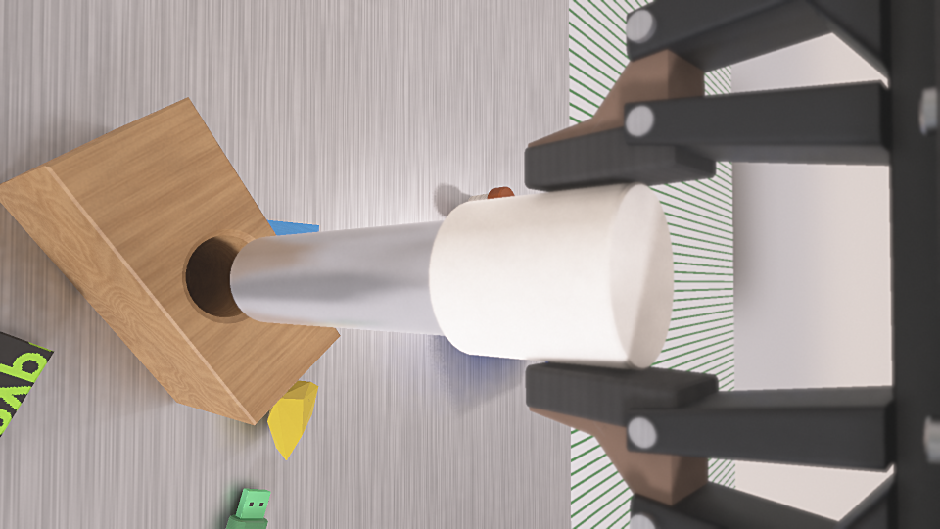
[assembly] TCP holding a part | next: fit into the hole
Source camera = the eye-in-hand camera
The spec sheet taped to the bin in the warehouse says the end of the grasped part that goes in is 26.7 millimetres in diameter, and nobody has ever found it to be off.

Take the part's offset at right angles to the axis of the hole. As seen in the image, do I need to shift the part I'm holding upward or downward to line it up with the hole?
upward
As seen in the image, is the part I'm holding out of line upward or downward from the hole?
downward
